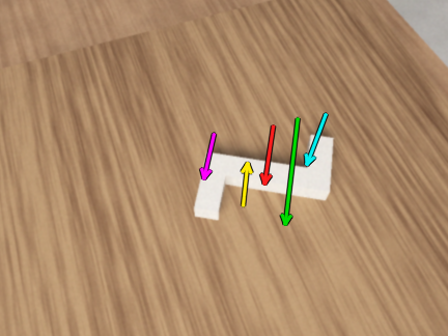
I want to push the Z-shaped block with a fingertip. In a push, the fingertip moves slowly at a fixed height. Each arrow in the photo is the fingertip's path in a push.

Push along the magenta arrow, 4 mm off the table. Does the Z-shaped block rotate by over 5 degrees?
Yes.
